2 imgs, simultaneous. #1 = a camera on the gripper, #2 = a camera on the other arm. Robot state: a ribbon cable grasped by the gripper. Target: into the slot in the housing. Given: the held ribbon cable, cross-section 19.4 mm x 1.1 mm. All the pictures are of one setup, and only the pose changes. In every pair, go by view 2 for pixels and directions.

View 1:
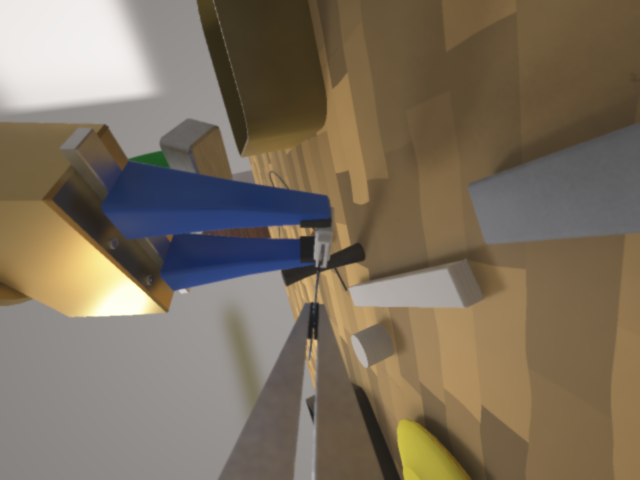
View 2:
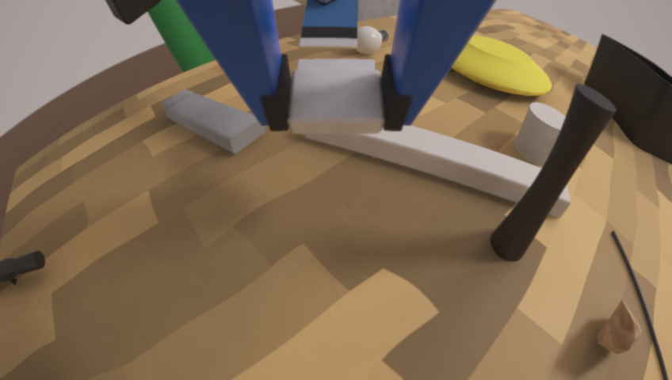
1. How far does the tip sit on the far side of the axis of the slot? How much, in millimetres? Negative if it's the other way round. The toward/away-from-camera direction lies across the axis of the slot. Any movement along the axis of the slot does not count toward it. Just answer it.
-1

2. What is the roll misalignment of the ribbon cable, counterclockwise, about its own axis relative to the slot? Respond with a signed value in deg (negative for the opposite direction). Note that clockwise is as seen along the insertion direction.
-1

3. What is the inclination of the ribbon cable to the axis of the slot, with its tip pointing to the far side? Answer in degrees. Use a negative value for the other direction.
1

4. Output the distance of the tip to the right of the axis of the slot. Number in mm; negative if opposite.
-3

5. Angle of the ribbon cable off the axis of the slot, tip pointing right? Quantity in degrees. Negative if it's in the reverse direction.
-2
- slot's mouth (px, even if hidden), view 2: [335, 64]
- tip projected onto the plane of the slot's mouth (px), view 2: [327, 61]

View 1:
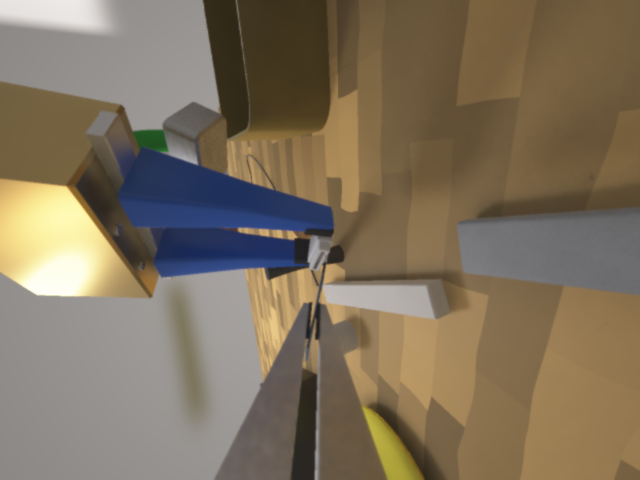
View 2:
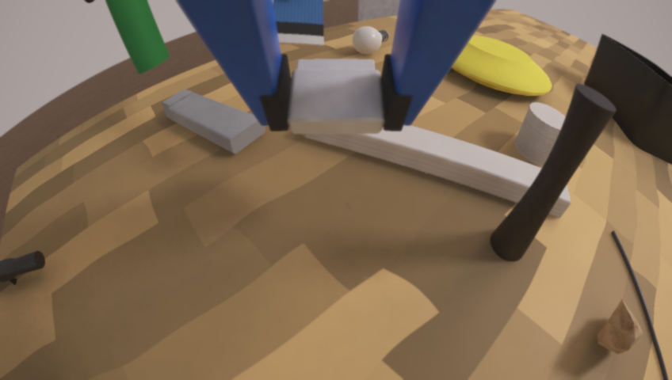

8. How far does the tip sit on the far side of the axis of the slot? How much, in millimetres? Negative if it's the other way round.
2

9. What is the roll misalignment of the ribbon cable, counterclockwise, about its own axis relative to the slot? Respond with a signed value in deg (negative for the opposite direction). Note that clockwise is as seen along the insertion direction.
12

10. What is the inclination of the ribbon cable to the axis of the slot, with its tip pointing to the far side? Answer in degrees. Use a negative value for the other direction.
7

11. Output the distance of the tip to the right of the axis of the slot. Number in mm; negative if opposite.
-14

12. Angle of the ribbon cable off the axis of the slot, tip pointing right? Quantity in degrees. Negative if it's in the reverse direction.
2
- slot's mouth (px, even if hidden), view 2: [335, 64]
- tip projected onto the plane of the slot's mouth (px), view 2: [293, 65]

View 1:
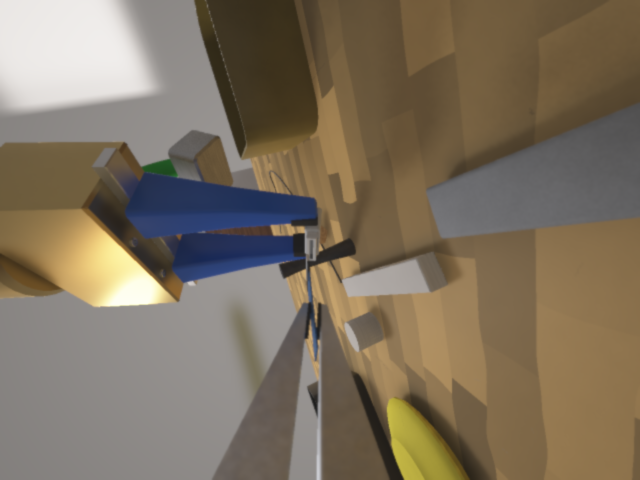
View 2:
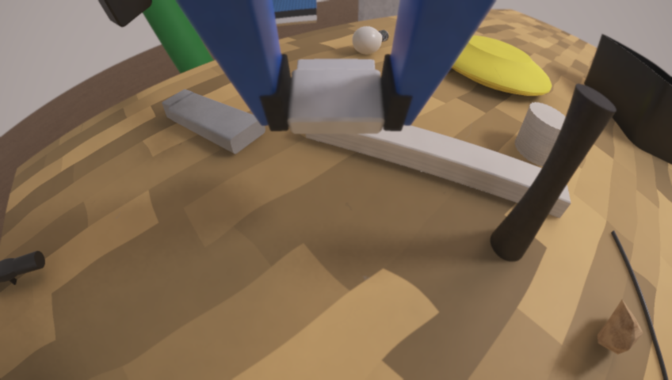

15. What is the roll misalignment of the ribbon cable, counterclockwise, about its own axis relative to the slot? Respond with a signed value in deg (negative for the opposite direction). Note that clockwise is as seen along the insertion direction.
-1

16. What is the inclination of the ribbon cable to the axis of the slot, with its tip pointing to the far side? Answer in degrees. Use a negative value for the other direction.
-11

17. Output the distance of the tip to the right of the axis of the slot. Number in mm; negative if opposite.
-17

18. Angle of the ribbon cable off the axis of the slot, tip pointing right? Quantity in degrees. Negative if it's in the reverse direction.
2
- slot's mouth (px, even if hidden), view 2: [335, 64]
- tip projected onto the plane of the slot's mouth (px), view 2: [284, 64]

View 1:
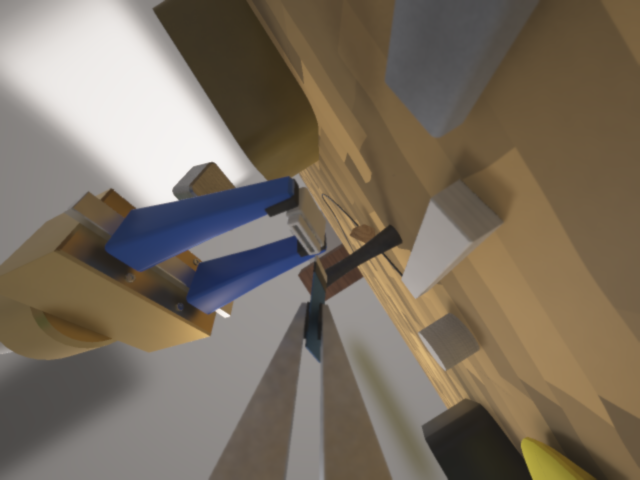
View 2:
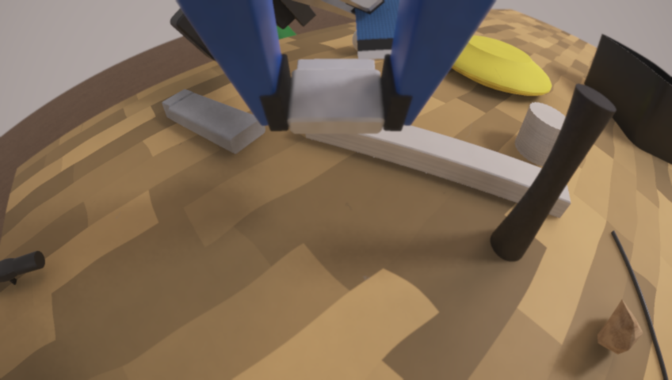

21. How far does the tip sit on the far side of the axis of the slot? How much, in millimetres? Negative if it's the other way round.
4

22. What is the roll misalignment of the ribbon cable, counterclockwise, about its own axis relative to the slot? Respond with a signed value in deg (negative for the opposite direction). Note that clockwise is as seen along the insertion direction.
-8

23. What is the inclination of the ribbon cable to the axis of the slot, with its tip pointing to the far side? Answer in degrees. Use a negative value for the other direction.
0

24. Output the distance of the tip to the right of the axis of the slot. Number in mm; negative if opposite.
17

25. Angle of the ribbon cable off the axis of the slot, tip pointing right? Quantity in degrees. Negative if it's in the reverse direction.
0
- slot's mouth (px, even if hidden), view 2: [335, 64]
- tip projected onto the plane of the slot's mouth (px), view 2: [387, 68]

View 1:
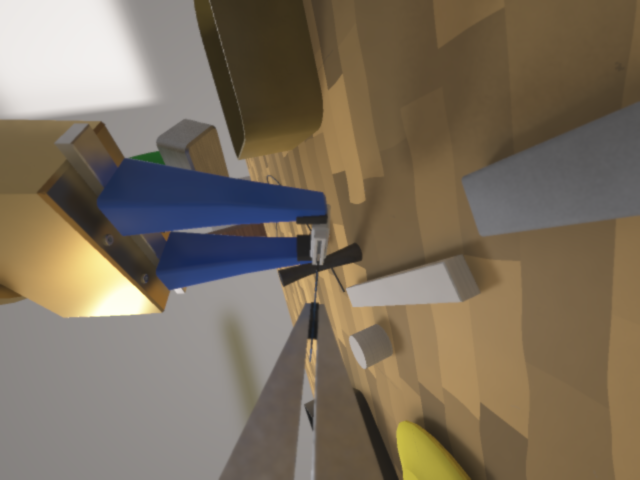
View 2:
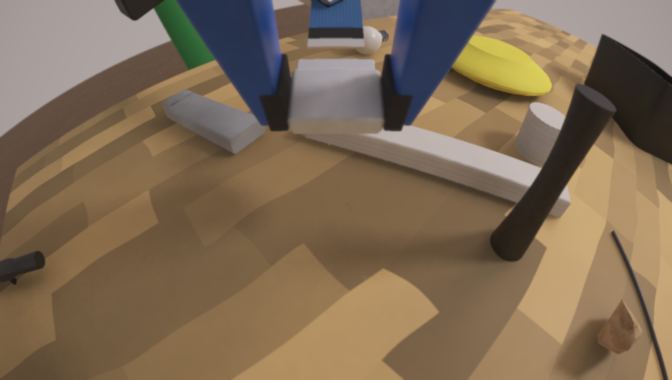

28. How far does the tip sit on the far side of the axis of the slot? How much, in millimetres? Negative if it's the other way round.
0

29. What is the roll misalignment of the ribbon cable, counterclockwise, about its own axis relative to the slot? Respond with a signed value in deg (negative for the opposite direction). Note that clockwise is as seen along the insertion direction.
0

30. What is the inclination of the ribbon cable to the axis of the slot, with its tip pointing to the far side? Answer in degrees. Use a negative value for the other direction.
0

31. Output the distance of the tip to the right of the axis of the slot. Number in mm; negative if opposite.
0

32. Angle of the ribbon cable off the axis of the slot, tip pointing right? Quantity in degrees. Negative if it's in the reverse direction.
0
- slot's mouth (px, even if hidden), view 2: [335, 64]
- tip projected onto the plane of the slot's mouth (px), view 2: [335, 64]

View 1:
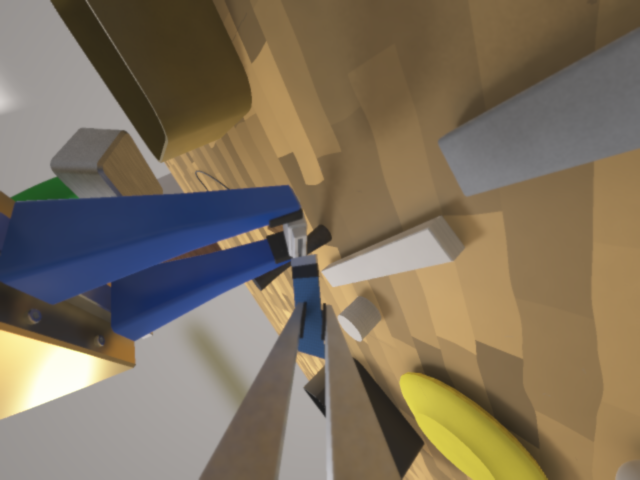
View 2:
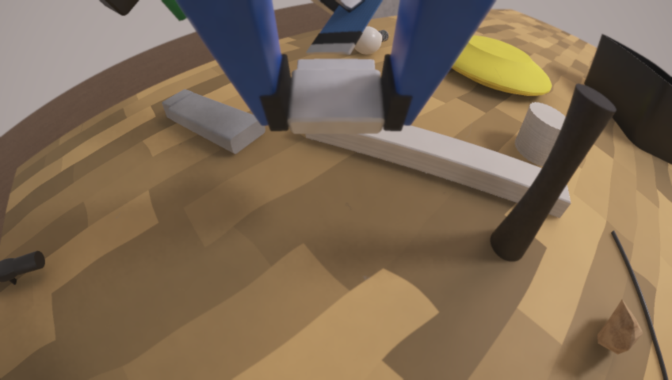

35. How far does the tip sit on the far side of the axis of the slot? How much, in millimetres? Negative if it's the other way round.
0

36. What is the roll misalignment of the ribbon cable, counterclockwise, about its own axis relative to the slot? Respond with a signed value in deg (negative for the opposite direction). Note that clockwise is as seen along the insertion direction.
-31

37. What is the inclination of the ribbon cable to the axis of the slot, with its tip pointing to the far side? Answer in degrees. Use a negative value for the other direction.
9

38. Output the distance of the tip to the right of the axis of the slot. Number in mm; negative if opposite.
-3

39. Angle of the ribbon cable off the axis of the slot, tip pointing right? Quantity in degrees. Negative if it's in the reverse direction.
-26
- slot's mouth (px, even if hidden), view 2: [335, 64]
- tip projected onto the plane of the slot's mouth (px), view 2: [326, 64]
